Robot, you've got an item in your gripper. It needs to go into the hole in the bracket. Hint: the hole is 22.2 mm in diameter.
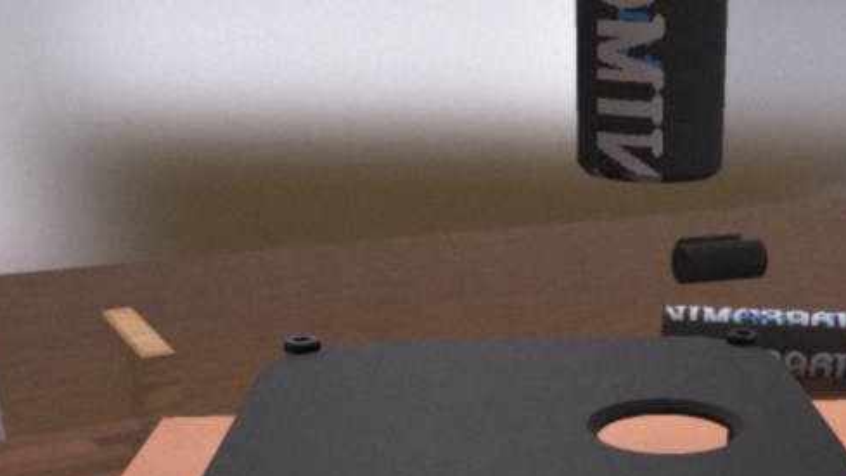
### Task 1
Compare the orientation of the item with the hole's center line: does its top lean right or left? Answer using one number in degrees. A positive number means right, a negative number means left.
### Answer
0.0
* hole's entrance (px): (666, 424)
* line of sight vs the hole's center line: 69.7°
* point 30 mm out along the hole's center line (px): (669, 238)
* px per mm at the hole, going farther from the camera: 2.2
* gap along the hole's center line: 40 mm
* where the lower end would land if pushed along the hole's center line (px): (647, 423)
